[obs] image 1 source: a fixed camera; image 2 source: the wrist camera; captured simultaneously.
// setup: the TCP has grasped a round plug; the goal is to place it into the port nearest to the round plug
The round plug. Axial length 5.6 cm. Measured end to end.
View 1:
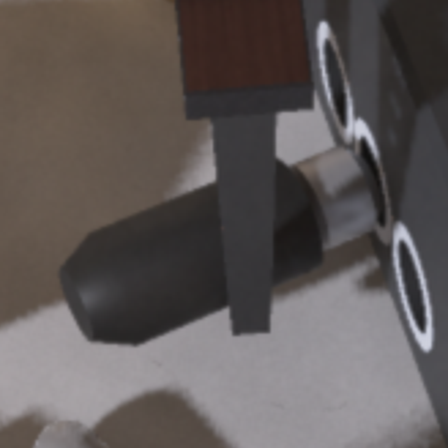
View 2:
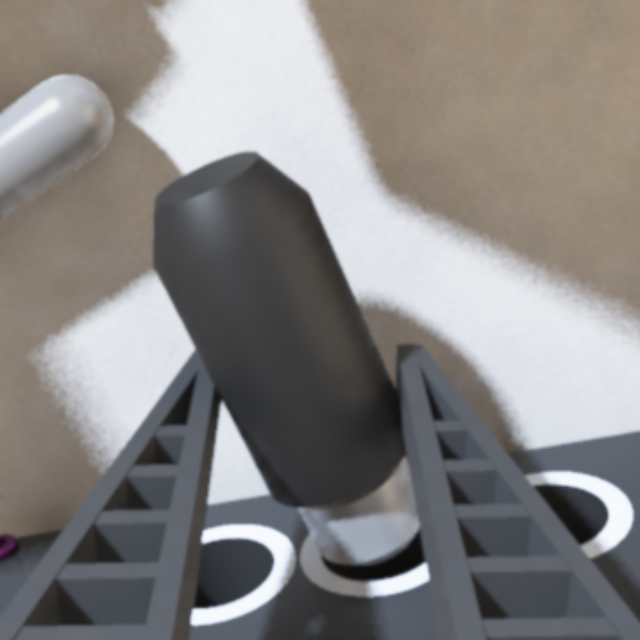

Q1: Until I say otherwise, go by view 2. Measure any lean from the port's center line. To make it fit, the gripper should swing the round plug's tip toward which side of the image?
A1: Left
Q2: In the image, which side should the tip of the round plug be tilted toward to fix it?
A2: Left
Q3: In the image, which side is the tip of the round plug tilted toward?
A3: Right
